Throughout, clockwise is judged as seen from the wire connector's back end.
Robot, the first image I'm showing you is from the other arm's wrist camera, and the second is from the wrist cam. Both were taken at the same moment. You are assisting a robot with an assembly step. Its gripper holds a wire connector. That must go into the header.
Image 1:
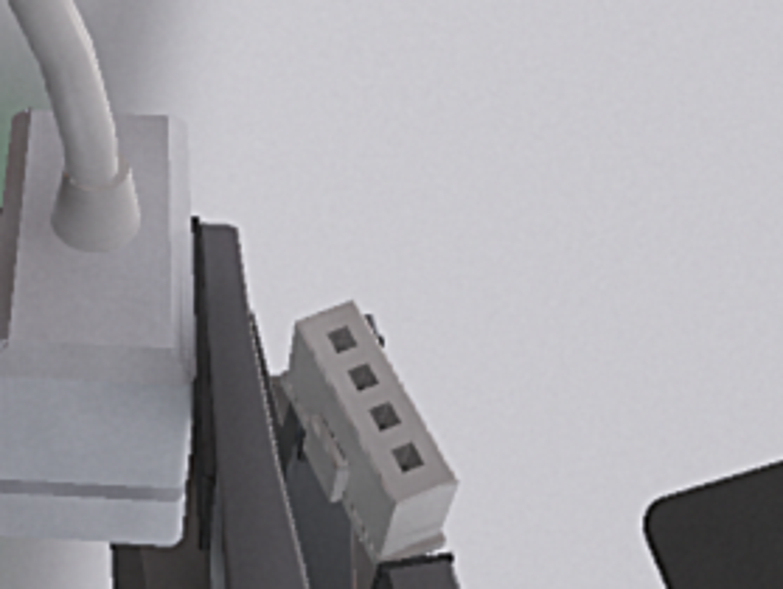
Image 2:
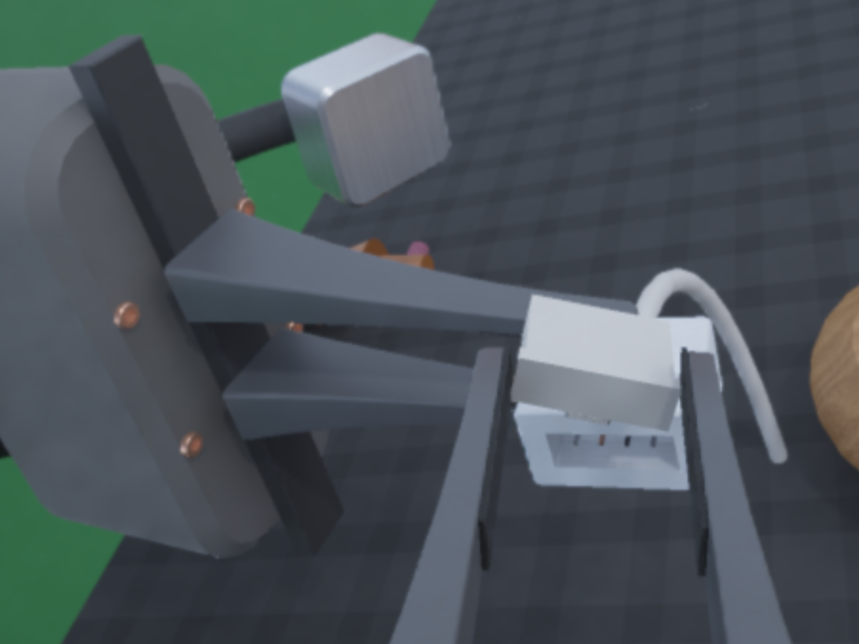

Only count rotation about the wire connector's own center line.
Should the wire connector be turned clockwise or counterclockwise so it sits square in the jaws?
Counterclockwise
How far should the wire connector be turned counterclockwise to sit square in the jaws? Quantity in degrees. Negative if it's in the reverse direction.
13
